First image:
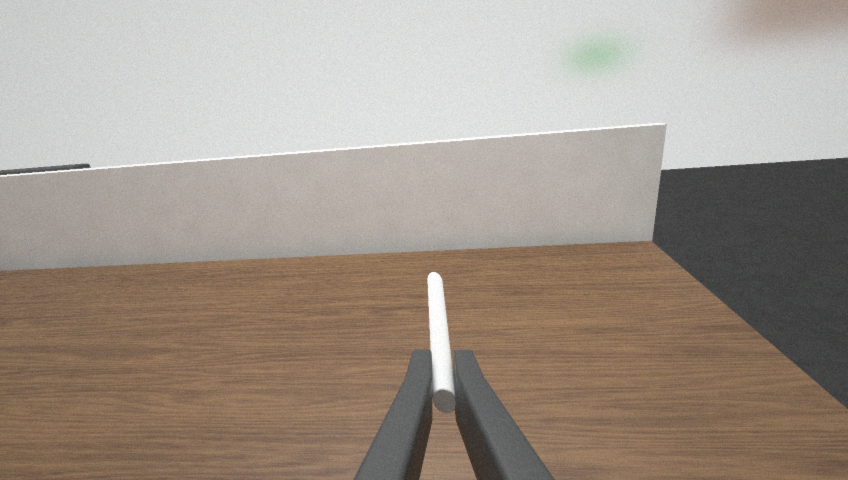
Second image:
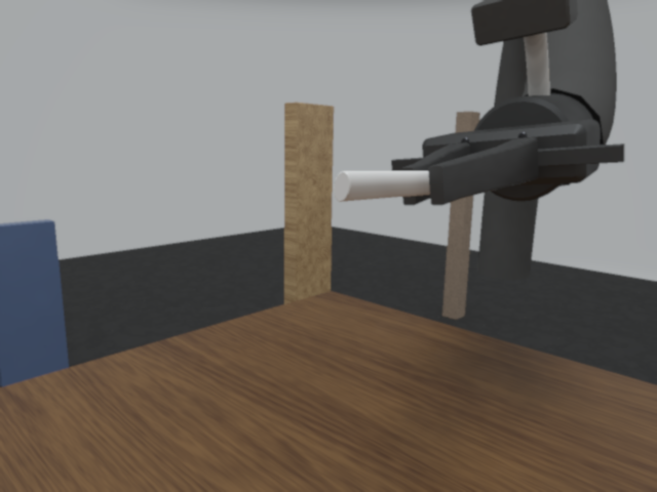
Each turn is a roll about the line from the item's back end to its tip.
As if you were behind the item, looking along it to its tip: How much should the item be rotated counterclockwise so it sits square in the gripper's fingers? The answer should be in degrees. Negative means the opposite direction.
-16
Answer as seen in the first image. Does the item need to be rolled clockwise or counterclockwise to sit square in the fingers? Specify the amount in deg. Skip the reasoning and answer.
clockwise, 16°
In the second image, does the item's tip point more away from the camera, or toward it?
toward
